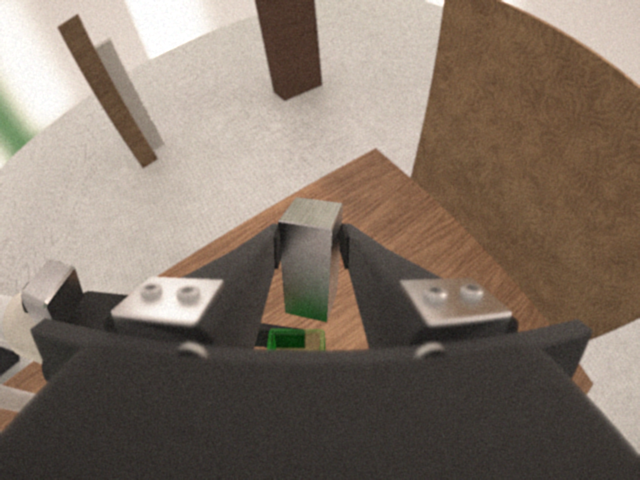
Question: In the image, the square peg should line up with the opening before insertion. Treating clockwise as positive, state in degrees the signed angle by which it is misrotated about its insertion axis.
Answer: +16.3°
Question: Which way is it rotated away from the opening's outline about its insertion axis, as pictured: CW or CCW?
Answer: CW
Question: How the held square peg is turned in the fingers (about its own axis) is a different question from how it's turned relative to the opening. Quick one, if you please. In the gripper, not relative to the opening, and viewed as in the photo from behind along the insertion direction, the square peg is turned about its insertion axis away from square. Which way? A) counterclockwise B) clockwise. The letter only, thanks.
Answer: B
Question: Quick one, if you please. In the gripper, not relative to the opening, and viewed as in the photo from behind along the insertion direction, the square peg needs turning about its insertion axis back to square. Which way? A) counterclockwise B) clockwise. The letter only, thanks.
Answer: A
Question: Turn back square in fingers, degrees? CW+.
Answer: -16.3°
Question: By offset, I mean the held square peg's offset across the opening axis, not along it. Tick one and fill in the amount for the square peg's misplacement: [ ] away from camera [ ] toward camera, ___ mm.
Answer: Away from camera, 24.8 mm
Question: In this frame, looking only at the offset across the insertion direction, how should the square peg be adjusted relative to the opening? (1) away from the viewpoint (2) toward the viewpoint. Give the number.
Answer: 2
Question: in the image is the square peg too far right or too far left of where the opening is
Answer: too far right
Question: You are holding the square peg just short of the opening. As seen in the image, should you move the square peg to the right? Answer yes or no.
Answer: No
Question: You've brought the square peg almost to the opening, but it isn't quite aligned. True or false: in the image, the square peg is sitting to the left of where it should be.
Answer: False
